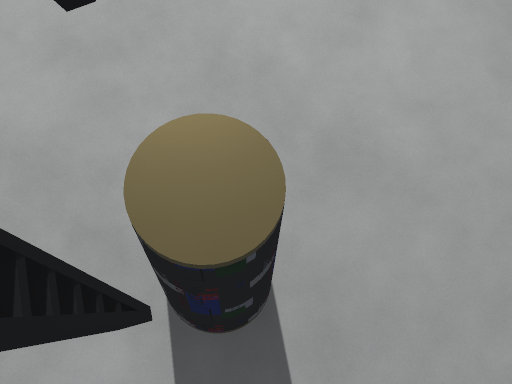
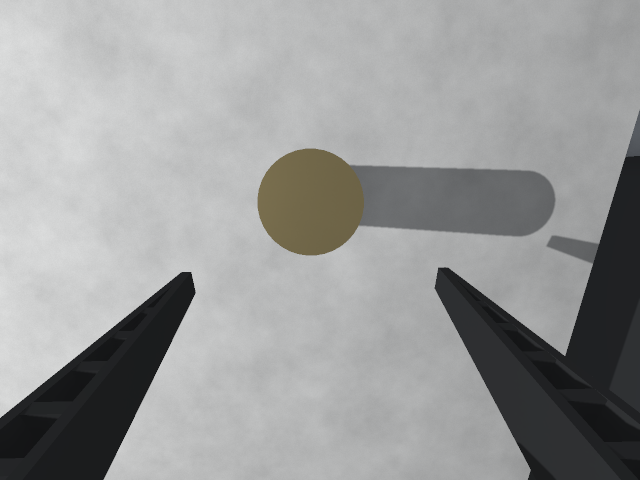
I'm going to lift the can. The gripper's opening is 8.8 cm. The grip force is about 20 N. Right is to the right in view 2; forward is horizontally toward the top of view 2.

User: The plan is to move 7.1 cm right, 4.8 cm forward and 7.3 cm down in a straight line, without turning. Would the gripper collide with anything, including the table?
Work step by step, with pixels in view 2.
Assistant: Path of the gripper's tip: [315, 280] to [439, 158]
Height above the table: 18.1 cm to 10.8 cm
After 7.2 cm, a finger hits the can at [317, 200].
Answer: Yes.
